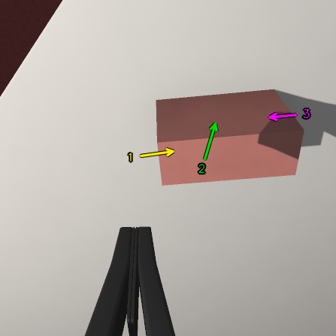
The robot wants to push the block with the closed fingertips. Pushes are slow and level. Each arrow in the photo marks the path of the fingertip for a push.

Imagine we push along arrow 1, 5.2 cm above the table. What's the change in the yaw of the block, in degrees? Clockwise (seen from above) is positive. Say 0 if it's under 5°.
0
